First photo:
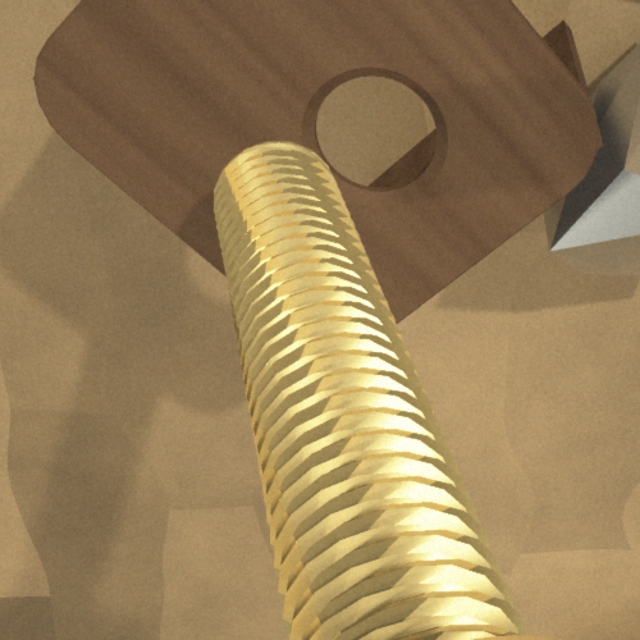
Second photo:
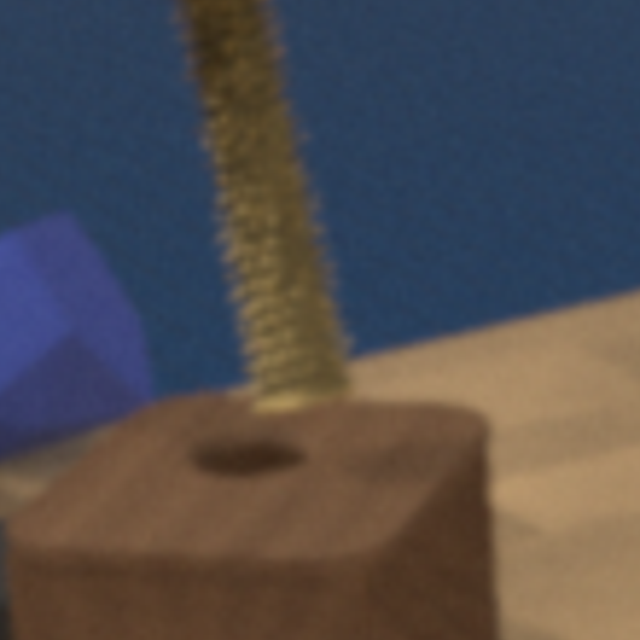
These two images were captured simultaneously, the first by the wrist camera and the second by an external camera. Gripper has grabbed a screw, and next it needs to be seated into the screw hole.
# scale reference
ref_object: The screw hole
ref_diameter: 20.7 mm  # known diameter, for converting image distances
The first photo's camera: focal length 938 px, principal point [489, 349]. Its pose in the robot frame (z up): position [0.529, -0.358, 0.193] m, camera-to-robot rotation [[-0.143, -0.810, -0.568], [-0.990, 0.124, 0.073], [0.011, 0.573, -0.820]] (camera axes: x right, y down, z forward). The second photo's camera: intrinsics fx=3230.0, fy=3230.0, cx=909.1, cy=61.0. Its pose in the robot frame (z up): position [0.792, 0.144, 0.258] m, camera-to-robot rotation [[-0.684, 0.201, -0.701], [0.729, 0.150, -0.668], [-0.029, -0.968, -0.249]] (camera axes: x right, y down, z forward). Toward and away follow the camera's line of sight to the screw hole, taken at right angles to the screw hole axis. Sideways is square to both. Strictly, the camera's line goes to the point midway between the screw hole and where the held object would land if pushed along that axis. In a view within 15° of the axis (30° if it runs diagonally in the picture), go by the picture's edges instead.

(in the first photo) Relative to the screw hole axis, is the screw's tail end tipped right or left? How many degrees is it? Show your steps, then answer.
Tip at [276, 197]
50 mm back along its center line: [329, 376]
If it were straight, that would be at [201, 385]
The difference has a component of 119.2 px right
At about 8.71 px/mm, that's 119.2 / 8.71 = 13.7 mm
Its tail end leans asin(13.7 / 50) = 16° that way, so its tip points left
Answer: Right, 16 deg

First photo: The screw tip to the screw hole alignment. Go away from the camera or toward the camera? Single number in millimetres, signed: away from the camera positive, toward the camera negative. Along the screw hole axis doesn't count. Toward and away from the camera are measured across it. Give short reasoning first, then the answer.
The first photo: tip at [276, 197], screw hole at [375, 139]
The second photo: tip at [307, 402], screw hole at [252, 452]
Let g be the gap along the axis, d the offset away from the first photo's camera, and s the offset to the right in the first photo
s ≈ -12.3 mm
In the first photo it looks 12.6 mm out along the axis: 0.39 g + 0.92 d + 0.09 s = 12.6
In the second photo it looks 7.8 mm out along the axis: 0.94 g + 0.03 d + 0.35 s = 7.8
Solving: g = 12.6 mm, d = 9.6 mm
Answer: -9.6

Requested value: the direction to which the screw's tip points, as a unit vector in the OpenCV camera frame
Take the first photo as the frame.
[-0.30, -0.55, 0.78]

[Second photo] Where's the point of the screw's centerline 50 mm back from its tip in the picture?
[250, 132]

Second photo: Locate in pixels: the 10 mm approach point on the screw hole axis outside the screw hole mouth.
[248, 401]

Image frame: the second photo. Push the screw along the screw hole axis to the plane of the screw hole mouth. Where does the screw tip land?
[312, 468]

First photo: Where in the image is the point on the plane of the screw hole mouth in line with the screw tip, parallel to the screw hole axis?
[289, 164]

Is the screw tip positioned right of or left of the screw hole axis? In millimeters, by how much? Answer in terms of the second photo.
Right, 10.5 mm

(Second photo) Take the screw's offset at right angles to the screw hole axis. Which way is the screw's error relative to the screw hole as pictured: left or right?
Right
